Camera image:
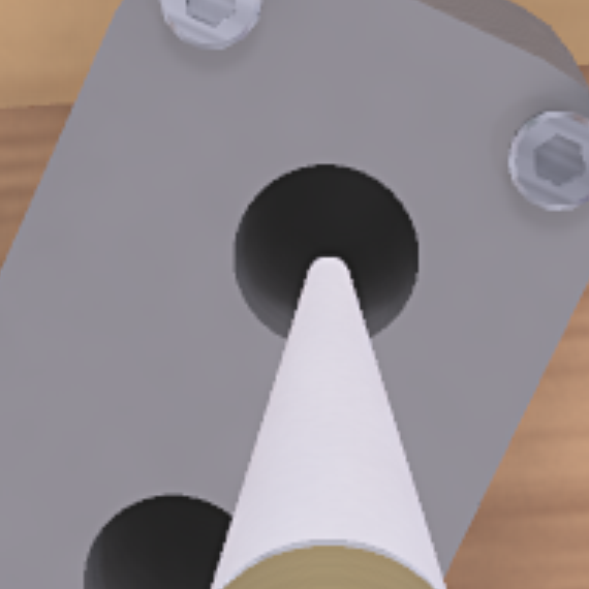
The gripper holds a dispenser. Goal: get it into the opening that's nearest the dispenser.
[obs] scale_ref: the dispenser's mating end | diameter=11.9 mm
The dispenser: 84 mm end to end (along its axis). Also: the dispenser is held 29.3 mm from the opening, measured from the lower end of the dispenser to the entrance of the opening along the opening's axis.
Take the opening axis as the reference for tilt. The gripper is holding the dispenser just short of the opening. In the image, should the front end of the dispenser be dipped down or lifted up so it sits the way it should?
down
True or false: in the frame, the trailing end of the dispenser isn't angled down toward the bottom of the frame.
False
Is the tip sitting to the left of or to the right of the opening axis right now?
right
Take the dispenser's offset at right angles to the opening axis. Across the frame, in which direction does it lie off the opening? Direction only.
right
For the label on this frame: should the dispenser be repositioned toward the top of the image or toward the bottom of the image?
Bottom
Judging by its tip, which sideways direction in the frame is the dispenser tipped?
Left
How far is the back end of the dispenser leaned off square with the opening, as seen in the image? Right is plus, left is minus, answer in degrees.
2°
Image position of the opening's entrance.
x=326, y=257
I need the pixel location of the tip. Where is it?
x=328, y=275
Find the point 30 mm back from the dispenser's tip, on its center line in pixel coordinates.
x=328, y=505
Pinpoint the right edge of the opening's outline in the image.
x=419, y=257
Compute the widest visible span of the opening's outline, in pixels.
186 px
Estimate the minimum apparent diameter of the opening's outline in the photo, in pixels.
183 px
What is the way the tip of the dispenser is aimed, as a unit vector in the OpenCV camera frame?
[0.00, -0.43, 0.90]
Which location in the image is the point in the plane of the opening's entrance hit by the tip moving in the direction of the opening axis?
x=340, y=205
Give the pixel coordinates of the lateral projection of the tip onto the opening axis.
x=311, y=335
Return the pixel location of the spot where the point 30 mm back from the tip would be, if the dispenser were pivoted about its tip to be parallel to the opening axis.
x=311, y=375
